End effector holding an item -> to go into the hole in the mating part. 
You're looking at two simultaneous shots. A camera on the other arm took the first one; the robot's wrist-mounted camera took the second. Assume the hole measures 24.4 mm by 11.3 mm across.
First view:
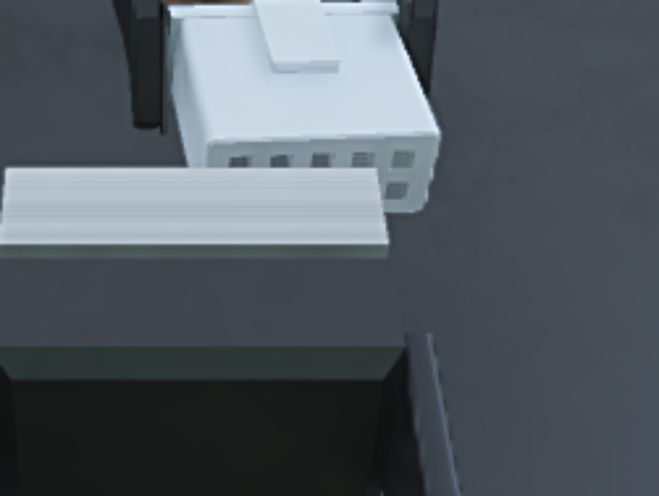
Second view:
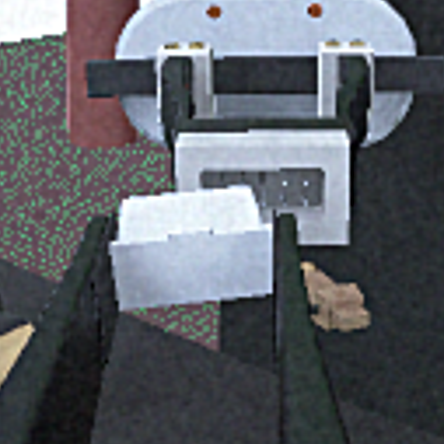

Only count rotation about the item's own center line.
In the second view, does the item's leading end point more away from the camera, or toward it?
Away
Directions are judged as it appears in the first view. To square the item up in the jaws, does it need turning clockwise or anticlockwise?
Anticlockwise
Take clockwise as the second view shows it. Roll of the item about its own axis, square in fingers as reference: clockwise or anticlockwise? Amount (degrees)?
Anticlockwise, 3°
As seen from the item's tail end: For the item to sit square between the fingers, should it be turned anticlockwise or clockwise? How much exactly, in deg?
Clockwise, 3°
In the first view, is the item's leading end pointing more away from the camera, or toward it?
Toward
